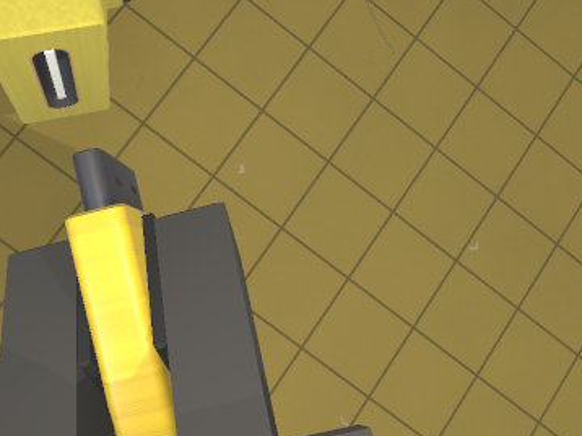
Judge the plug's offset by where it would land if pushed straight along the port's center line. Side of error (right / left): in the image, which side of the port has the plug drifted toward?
Right
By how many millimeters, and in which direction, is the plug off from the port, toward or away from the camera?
1.5 mm toward the camera
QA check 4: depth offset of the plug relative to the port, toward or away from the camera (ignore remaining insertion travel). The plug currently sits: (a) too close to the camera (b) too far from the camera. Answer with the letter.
a
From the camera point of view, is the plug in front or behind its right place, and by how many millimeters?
In front, 1.5 mm
